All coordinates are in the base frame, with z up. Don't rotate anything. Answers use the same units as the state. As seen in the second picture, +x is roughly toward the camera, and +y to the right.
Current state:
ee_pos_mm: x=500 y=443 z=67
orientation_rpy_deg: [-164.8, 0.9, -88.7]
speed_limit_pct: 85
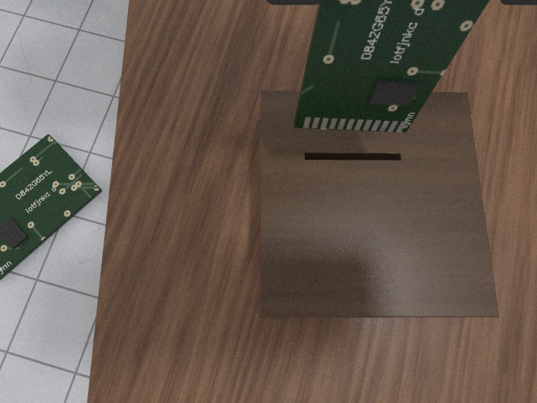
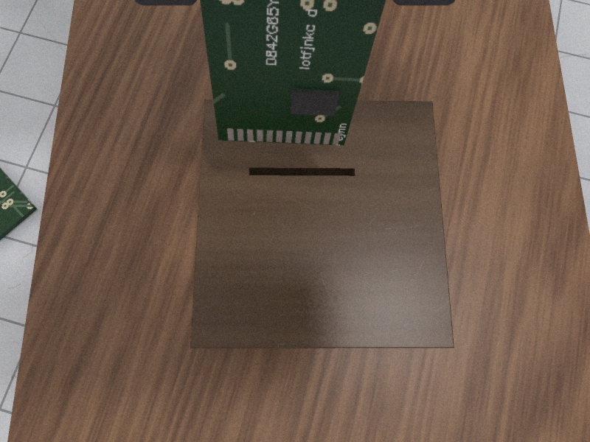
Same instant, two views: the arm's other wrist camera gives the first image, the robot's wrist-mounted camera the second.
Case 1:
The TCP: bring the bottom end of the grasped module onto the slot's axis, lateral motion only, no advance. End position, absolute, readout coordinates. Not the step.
x=500 y=448 z=67
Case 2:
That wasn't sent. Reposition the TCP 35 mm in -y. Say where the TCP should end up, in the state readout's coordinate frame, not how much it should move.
x=500 y=408 z=67
